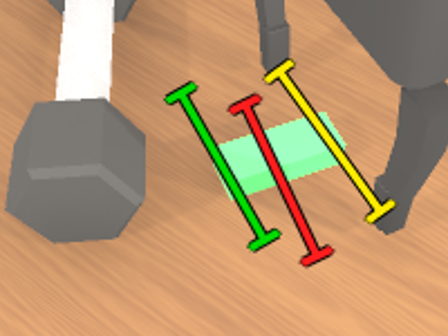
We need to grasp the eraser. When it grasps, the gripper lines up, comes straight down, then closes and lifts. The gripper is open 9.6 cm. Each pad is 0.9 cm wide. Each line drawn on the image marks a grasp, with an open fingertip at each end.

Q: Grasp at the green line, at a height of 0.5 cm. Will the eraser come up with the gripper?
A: Yes.
